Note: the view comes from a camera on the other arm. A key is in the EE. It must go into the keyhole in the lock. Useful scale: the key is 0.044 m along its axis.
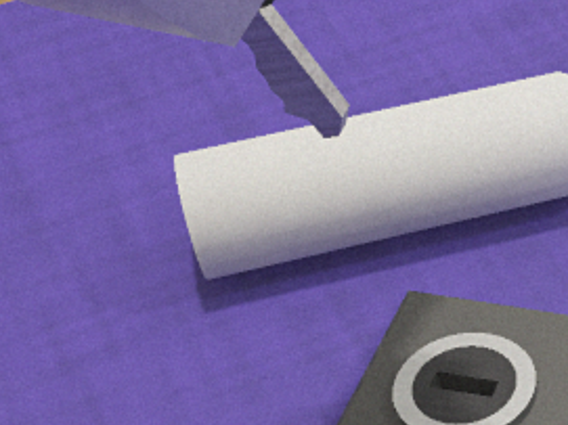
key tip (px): (334, 131)
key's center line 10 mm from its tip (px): (287, 72)
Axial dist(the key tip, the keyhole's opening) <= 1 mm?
no
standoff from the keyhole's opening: 37 mm
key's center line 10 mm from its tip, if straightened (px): (318, 66)
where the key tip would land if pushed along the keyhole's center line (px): (388, 341)
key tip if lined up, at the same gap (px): (419, 173)
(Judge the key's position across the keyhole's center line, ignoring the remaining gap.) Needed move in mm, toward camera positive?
11 mm
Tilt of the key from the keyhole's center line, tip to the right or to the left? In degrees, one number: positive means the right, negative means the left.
+21
